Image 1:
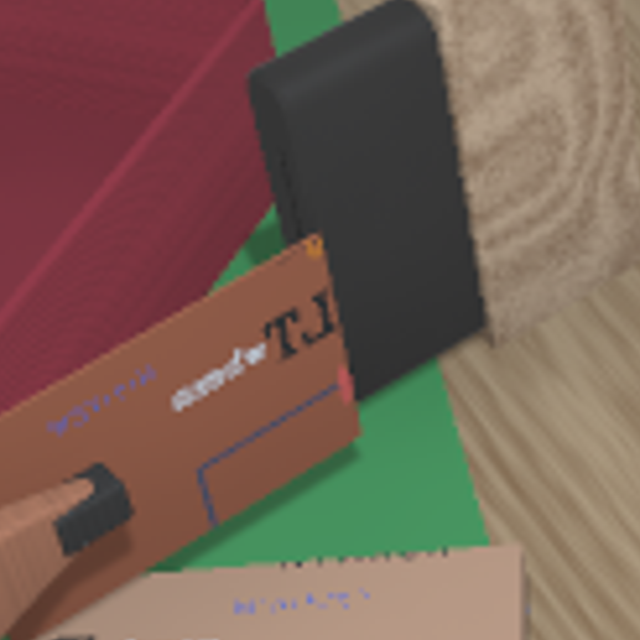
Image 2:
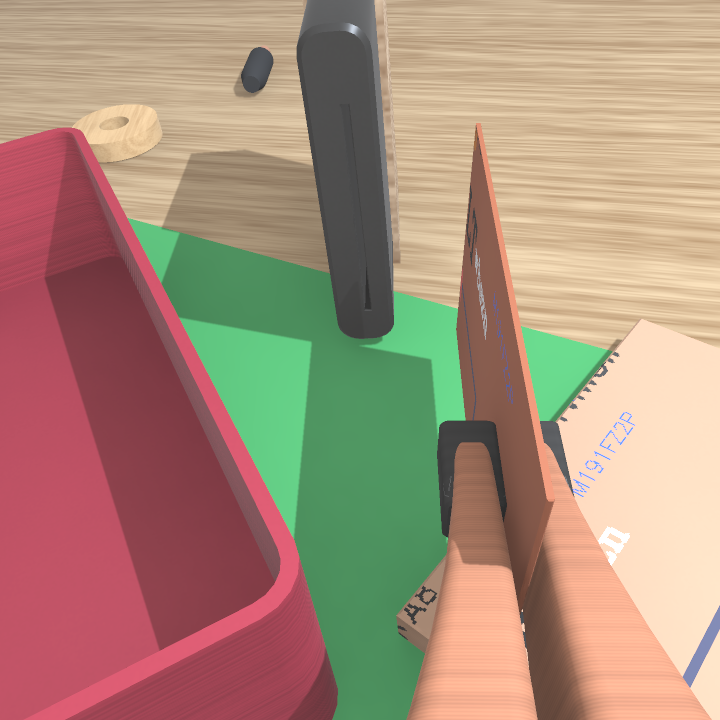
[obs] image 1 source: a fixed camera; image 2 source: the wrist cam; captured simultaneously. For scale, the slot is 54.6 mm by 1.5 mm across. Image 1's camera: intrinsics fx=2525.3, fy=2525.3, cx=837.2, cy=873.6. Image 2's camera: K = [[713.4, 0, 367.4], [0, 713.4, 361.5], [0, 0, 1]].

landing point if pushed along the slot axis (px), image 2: x=463, y=215
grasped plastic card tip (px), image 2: x=466, y=238
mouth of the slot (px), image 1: x=305, y=261
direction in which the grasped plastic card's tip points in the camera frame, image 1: [0.72, -0.57, 0.40]
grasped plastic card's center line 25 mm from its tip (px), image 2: x=477, y=313
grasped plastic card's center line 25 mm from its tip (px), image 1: x=240, y=398
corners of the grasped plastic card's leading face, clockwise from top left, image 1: x=319, y=237, x=322, y=239, x=361, y=430, x=359, y=428
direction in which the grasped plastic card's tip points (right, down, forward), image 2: [0.02, -0.71, 0.70]
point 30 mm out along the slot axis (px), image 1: x=186, y=328
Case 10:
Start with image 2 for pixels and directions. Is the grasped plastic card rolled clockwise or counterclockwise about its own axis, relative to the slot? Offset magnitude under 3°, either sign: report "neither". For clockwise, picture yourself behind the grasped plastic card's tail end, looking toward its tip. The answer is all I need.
clockwise
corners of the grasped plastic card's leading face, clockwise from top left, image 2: x=475, y=129, x=479, y=129, x=460, y=324, x=456, y=324
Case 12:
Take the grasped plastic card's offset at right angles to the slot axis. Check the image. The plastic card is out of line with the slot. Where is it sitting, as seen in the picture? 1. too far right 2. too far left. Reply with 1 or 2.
1
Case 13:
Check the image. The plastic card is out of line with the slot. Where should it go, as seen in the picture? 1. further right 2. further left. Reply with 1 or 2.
2
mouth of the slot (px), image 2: x=357, y=219
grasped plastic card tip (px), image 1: x=341, y=337
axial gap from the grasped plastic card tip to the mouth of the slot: 0.92 cm
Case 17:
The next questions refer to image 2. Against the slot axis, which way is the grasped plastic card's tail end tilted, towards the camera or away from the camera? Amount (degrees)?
away, 1°
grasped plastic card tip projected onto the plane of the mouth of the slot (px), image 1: x=377, y=316
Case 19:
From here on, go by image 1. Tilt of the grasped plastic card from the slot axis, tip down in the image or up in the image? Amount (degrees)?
up, 1°
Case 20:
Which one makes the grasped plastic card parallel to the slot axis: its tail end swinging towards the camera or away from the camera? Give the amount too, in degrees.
towards, 1°
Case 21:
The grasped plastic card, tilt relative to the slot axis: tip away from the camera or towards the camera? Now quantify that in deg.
towards, 1°
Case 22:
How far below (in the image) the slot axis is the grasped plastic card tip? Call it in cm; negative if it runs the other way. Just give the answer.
1.64
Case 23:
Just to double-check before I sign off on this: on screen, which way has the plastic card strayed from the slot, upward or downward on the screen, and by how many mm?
Downward, 16.4 mm
